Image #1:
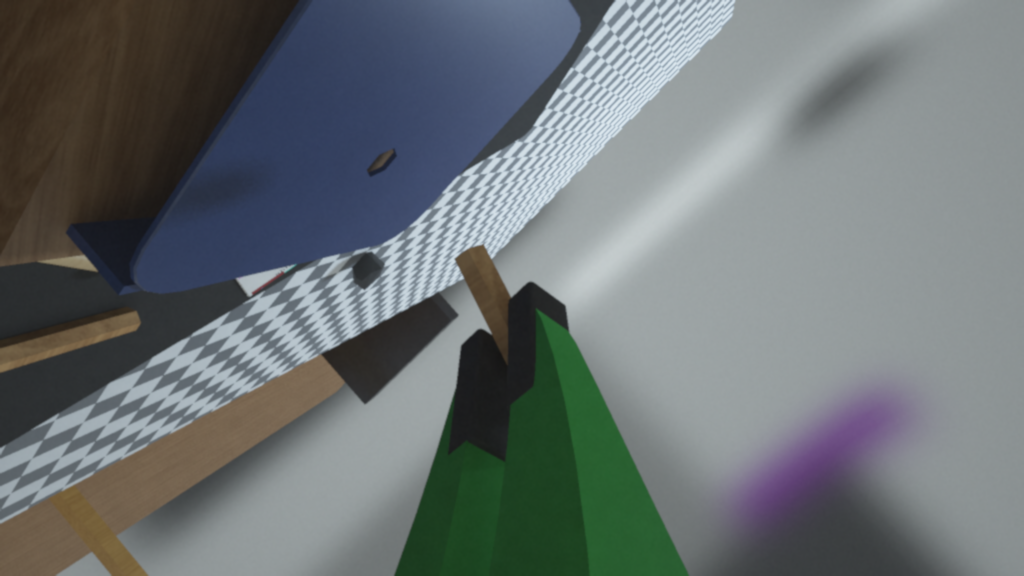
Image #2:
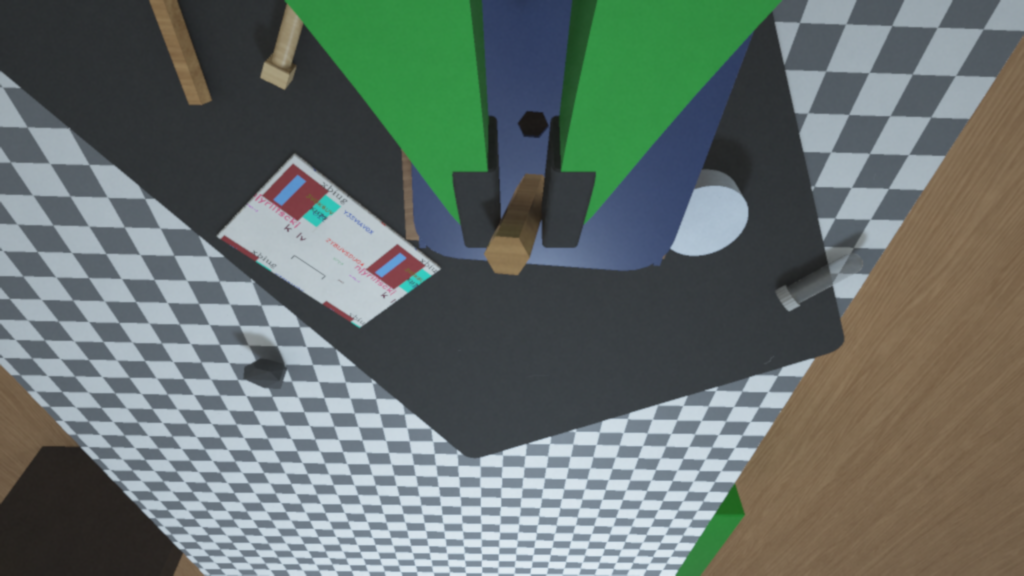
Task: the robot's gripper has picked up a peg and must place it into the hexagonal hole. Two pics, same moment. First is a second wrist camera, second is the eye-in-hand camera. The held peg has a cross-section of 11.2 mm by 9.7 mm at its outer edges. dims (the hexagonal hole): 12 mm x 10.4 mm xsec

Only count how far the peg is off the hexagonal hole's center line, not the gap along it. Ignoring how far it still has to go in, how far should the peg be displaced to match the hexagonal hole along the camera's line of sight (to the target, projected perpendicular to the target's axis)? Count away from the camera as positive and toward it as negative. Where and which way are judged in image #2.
-4.4 mm

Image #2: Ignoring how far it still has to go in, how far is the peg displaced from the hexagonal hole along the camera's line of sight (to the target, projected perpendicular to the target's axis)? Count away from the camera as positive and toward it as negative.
+4.4 mm

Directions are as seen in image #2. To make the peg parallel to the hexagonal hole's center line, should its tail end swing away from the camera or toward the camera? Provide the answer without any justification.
away

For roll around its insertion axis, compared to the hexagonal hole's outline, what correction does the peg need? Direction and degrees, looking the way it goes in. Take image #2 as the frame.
Clockwise 5°

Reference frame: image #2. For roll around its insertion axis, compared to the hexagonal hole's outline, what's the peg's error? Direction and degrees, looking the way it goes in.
Counterclockwise 5°

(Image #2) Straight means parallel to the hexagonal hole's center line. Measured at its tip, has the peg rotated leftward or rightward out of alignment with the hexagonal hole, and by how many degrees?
Rightward, 8°

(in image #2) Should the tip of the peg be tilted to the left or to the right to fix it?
The tip should be tilted to the left.

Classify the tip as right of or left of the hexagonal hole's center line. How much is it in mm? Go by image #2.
left, 1.1 mm

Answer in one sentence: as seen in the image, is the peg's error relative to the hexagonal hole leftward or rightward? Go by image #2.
Its error is leftward.
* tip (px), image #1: [470, 253]
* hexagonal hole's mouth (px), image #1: [382, 162]
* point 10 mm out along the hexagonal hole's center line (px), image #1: [404, 187]
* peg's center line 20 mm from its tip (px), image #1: [499, 312]
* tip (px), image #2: [533, 188]
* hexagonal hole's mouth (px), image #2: [533, 124]
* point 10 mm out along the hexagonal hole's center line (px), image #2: [533, 137]
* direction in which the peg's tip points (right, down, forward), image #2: [0.16, -0.46, 0.87]
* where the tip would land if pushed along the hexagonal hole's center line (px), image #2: [530, 135]
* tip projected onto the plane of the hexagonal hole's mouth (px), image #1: [389, 163]
